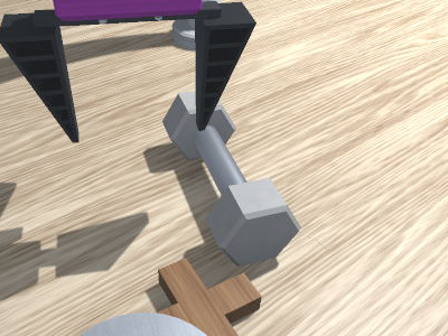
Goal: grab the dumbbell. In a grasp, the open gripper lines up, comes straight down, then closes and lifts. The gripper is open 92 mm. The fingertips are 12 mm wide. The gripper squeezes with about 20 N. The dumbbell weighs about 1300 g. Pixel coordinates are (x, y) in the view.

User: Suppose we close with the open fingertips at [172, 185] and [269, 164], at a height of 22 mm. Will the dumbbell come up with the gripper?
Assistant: Yes
